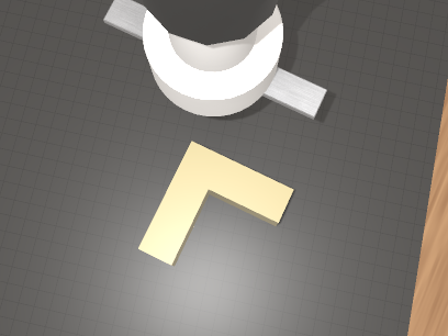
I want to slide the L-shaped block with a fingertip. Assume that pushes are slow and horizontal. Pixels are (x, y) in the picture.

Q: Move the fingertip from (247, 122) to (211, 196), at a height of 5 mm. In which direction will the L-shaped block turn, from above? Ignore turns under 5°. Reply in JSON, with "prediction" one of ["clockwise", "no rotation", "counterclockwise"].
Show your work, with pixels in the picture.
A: In the picture, it goes mostly down.
The center of mass is at (209, 199).
The push's line passes through the center of mass.
Pushing down, through the center of mass, slides it with almost no turn.
Answer: {"prediction": "no rotation"}
